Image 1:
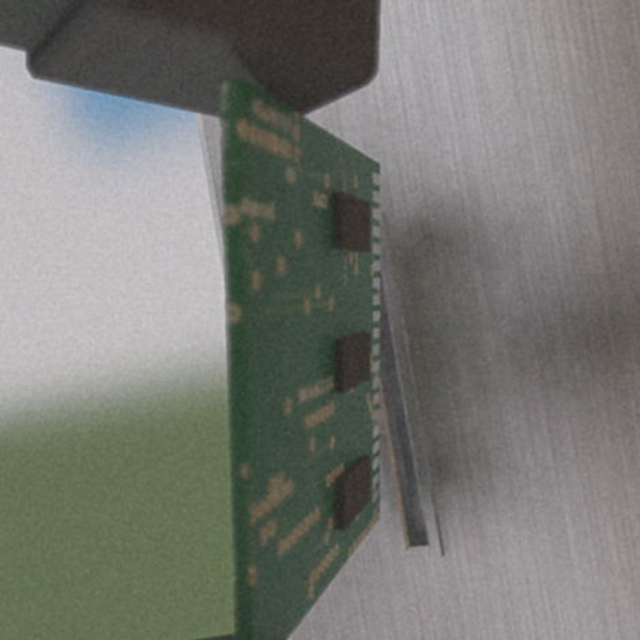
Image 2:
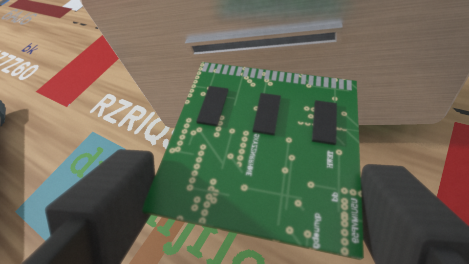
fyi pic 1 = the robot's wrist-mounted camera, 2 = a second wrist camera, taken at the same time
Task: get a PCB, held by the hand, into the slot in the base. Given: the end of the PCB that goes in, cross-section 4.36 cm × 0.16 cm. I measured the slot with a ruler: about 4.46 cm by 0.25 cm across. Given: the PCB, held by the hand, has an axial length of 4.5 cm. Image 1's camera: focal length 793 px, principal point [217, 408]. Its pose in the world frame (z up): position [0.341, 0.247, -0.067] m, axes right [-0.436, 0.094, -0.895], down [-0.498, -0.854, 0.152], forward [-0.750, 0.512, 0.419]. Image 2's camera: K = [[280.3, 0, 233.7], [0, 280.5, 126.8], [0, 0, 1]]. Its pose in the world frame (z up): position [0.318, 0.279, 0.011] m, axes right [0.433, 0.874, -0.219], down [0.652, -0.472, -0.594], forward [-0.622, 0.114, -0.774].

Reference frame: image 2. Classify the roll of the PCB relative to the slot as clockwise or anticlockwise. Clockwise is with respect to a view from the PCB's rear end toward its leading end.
Clockwise

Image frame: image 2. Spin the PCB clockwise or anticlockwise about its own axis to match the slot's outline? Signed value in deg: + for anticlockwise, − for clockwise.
10.7

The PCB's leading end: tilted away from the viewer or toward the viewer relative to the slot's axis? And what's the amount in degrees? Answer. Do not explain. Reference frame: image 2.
Toward, 1.1 degrees

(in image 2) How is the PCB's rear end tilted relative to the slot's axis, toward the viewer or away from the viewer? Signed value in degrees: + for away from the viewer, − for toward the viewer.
1.1

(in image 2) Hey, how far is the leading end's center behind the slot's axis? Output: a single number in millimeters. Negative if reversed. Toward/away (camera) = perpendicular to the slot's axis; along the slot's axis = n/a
0

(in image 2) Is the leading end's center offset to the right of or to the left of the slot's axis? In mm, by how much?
Right, 6 mm

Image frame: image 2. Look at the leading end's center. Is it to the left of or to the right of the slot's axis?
Right

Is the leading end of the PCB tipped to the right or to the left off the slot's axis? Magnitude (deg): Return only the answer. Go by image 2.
Right, 4.0 degrees

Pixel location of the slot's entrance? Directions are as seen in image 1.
[390, 388]

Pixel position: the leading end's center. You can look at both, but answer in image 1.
[373, 346]

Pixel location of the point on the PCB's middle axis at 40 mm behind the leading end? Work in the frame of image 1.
[262, 387]

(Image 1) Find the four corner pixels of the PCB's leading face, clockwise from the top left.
[366, 167], [380, 166], [380, 515], [367, 514]

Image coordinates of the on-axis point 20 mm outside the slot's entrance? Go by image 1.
[353, 398]

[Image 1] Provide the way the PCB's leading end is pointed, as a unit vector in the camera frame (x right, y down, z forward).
[0.39, -0.15, 0.91]

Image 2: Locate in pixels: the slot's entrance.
[259, 44]

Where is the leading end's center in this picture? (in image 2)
[275, 72]

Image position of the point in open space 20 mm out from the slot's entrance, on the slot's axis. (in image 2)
[252, 91]

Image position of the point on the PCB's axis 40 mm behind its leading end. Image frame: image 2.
[250, 208]

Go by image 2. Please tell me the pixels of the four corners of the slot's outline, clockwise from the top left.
[191, 47], [335, 33], [335, 40], [194, 53]

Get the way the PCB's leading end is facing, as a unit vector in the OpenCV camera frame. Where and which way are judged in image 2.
[0.21, -0.81, 0.55]

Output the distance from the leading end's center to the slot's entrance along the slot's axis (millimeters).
12 mm

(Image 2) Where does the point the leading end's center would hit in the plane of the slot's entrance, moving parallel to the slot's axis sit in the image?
[278, 46]

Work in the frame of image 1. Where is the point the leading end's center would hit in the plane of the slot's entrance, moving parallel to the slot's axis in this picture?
[393, 346]

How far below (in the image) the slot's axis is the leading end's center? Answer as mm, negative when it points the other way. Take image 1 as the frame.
-6

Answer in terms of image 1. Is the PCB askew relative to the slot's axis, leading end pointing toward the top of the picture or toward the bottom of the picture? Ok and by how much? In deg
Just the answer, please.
Up, 4.0 degrees

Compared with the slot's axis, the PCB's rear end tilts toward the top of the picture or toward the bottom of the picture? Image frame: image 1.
Down
